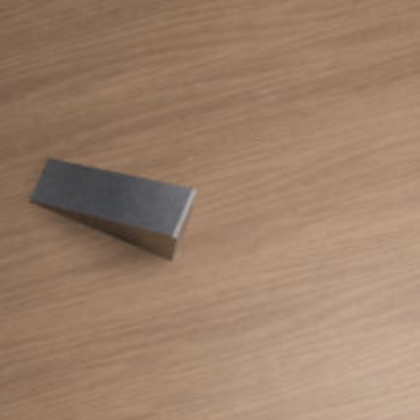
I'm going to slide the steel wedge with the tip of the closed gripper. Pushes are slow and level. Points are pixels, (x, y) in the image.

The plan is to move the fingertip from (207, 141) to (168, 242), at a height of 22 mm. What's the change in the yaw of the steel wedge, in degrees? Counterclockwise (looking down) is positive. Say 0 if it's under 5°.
-33
